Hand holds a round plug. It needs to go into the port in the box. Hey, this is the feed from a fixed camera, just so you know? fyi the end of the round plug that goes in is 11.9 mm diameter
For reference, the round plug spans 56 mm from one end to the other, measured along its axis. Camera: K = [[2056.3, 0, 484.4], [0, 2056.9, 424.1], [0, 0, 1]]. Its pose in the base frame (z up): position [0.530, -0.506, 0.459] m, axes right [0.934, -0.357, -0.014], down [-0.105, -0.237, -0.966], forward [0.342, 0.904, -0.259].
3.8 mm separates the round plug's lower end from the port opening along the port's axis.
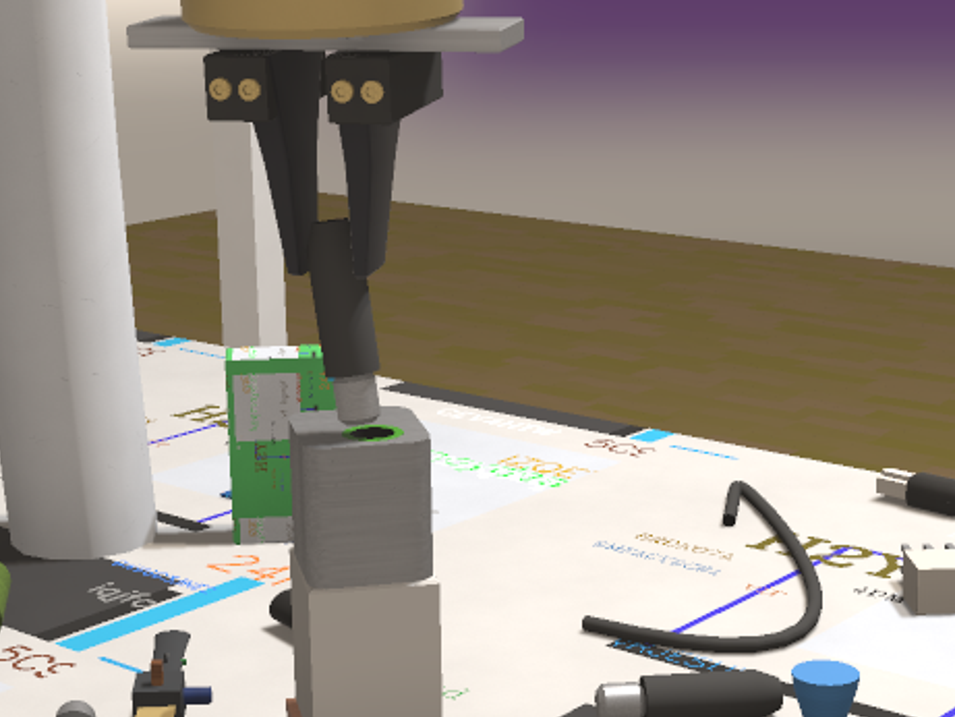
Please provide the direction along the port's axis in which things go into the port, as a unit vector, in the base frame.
[0.00, 0.00, -1.00]

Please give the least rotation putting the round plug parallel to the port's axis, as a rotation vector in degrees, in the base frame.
[7, 5, 0]

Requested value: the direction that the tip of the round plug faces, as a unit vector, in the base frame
[0.08, -0.13, -0.99]

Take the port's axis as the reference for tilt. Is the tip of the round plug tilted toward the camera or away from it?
toward

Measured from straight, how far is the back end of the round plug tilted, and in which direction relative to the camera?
6°, away from the camera

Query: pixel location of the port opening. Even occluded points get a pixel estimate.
(372, 433)

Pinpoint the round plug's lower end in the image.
(360, 422)

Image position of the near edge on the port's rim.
(372, 438)

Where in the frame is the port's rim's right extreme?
(395, 432)

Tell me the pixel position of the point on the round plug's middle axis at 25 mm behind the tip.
(346, 333)

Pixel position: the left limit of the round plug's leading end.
(345, 424)

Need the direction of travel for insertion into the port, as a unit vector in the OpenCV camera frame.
[0.01, 0.97, 0.26]

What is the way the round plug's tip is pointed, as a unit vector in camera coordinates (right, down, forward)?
[0.14, 0.98, 0.17]

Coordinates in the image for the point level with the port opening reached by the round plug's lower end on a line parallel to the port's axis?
(360, 435)

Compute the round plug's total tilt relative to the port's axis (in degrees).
9°
